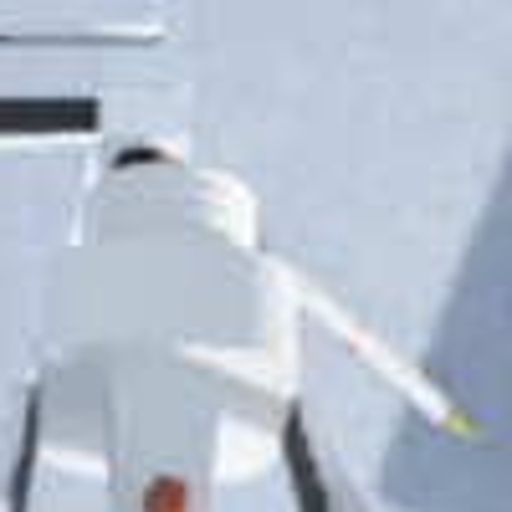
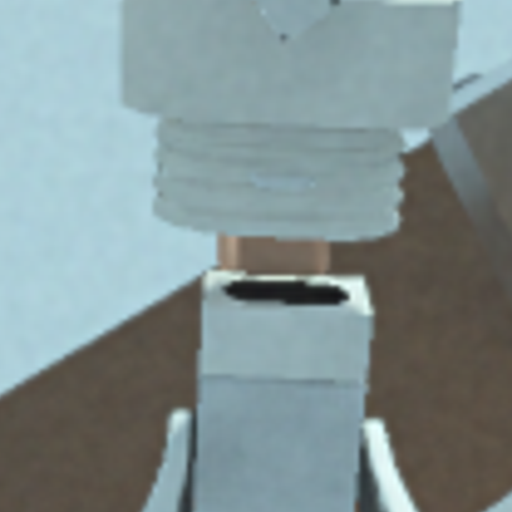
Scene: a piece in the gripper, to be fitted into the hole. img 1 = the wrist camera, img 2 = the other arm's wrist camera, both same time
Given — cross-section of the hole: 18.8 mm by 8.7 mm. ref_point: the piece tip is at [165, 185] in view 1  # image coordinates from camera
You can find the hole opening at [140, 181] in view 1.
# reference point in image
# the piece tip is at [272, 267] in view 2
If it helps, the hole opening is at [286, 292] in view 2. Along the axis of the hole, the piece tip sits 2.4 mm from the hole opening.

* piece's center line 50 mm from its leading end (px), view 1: [161, 447]
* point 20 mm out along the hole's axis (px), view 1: [137, 275]
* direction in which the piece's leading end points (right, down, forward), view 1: [0.04, -0.82, 0.58]
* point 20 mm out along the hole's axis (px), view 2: [294, 168]
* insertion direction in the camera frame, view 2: [-0.05, 0.95, 0.30]
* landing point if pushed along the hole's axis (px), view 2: [271, 281]
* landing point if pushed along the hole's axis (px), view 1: [165, 174]
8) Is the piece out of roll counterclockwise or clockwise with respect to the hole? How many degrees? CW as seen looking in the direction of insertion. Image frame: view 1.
0°
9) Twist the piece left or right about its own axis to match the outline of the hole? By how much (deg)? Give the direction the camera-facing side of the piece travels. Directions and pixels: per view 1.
0°
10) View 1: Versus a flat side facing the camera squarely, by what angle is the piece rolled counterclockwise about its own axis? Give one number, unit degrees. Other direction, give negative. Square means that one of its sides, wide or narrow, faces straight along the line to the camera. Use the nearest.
-3
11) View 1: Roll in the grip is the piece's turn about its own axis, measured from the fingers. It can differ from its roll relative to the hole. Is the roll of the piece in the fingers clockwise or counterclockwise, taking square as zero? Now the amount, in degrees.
0°
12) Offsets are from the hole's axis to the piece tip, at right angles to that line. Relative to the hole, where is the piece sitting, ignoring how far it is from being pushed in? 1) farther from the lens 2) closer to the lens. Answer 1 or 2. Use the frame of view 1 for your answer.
2
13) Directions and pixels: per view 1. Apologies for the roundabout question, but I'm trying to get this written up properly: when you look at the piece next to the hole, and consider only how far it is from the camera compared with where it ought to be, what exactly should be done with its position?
Move it farther from the camera
